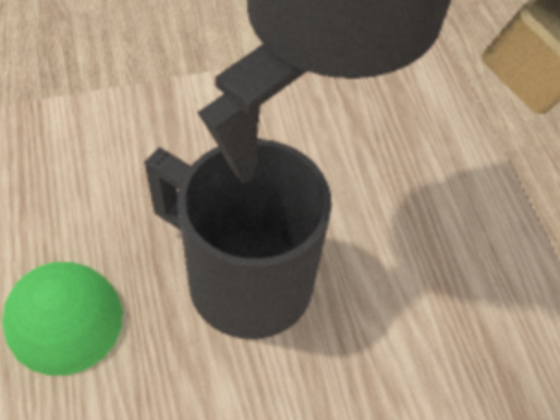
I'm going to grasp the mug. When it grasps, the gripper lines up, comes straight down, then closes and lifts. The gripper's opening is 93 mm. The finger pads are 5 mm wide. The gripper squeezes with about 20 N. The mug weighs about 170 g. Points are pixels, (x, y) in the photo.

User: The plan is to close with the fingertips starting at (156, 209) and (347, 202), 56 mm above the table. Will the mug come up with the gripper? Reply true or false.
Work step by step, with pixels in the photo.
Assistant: Way in: clear.
The fingers overlap it by 23 mm from their tips.
Width at the pads: 65 mm
Once gripped, the pads press on it about 10° from head-on.
Weight: about 170 g
Center of mass: (242, 244), 9 mm horizontally from the middle of where it's gripped
The pads can hold that.
Answer: true
